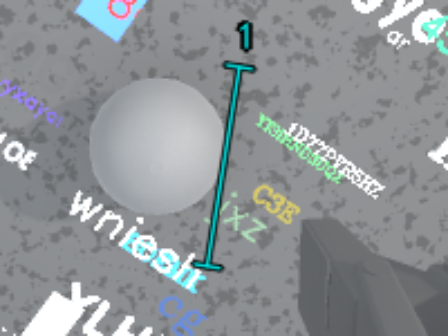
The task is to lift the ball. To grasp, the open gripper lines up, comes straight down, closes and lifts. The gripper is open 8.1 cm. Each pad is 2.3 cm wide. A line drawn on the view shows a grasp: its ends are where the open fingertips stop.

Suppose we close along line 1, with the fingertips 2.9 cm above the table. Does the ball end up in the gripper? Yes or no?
No
